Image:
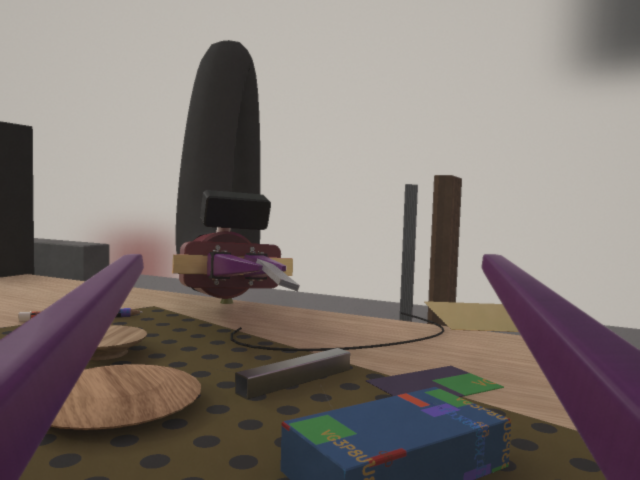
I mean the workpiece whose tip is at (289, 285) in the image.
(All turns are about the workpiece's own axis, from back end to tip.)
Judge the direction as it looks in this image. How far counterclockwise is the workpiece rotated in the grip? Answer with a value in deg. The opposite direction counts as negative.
-17
